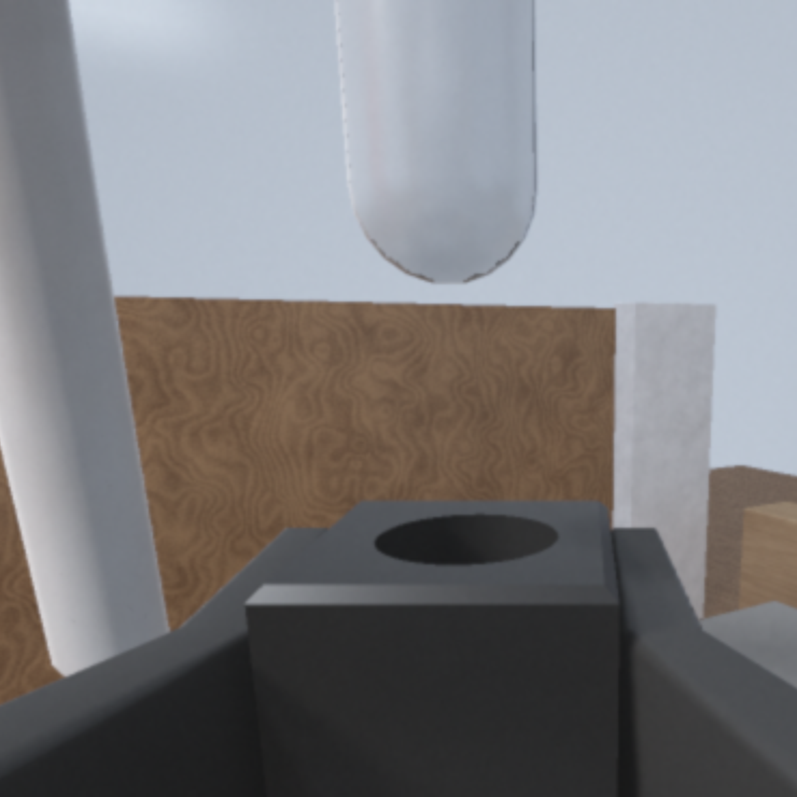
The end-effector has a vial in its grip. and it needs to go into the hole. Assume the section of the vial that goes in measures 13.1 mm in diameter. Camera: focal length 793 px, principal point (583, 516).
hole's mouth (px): (467, 536)
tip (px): (448, 282)
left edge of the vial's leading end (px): (430, 282)
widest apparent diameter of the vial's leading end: 36 px
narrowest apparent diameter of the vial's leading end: 1 px
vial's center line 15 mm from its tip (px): (438, 50)
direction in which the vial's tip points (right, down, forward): [0.00, 0.96, 0.27]
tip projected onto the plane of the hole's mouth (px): (459, 553)
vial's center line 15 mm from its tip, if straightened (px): (438, 51)

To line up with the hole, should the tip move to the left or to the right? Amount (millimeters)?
right, 1 mm

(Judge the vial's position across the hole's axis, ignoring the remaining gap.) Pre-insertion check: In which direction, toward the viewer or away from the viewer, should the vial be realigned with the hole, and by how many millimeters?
Away from the viewer, 5 mm

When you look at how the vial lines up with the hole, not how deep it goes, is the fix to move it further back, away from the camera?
Yes

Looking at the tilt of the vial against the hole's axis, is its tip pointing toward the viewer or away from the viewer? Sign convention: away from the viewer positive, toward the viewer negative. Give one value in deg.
+0.9
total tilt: 0.9 degrees
